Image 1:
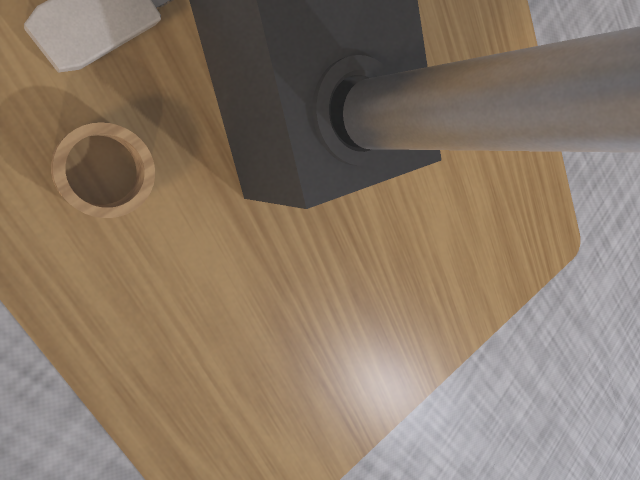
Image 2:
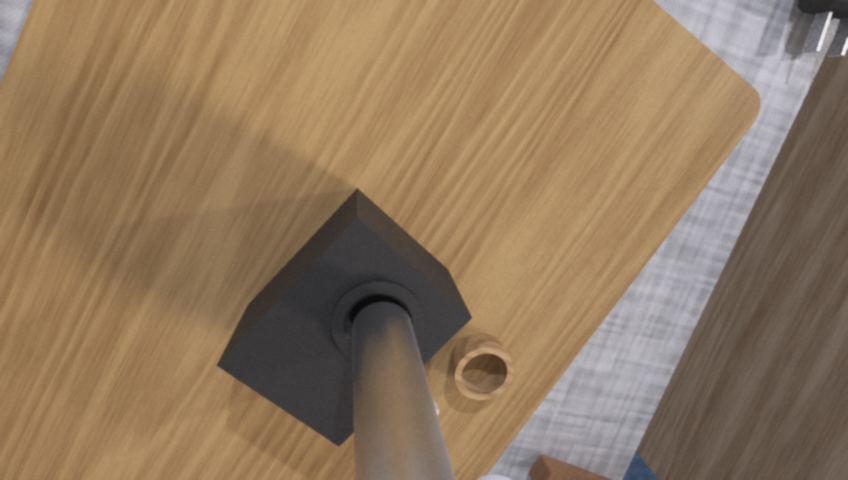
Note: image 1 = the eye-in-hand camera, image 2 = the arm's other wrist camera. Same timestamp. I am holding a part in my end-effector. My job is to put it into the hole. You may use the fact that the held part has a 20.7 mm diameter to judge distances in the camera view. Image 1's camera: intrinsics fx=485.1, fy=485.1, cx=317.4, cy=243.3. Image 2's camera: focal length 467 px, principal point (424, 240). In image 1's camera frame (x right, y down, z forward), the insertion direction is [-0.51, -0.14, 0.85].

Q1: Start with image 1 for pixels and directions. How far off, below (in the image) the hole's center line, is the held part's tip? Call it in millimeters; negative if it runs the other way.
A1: 1.2

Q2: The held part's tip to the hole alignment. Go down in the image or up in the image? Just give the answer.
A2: up

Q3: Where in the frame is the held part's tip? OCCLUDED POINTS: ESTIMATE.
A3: (367, 114)

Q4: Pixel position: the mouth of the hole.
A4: (362, 111)

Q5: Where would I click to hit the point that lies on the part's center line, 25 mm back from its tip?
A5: (424, 109)

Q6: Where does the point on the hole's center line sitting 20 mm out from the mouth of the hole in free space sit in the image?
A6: (405, 105)

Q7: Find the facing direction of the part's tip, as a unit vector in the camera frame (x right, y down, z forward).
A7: [-0.51, -0.17, 0.84]

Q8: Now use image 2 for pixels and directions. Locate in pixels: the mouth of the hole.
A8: (378, 324)

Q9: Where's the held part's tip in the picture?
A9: (381, 326)

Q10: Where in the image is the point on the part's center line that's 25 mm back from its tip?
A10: (387, 364)

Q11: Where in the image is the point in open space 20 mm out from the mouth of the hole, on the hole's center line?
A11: (380, 354)

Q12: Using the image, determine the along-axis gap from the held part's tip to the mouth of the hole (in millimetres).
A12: 2.8 mm

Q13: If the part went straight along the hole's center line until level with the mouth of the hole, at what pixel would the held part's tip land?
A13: (381, 322)

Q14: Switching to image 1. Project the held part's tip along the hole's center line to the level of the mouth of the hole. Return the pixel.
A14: (362, 115)

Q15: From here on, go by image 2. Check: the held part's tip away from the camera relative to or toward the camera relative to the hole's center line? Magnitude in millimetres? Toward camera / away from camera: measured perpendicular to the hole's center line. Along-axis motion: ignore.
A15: toward, 0.5 mm
